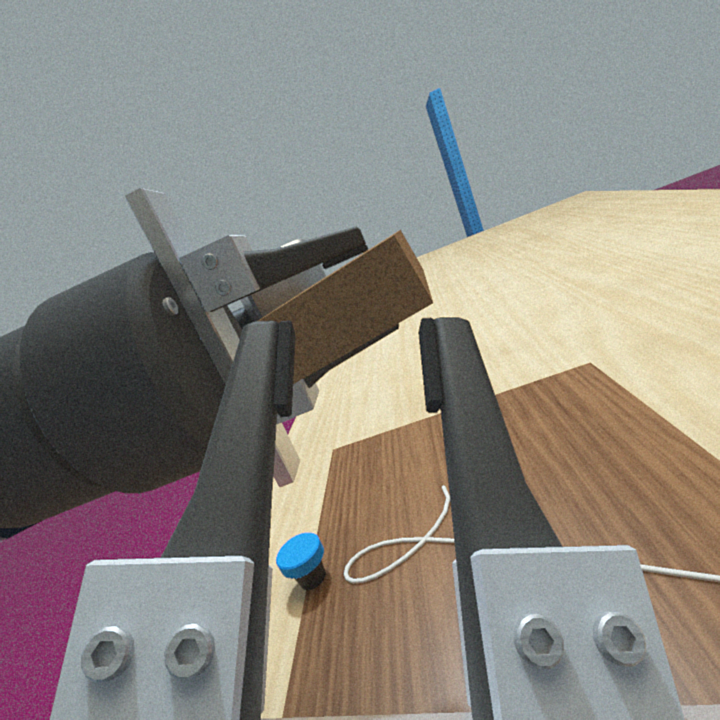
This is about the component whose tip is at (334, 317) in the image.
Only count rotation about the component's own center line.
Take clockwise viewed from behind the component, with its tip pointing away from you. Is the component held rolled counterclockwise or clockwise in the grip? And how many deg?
Clockwise, 9 deg
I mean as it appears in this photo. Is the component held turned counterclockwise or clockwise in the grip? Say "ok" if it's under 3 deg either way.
Counterclockwise
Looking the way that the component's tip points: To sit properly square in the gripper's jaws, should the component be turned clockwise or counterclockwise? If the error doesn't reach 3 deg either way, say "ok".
Counterclockwise
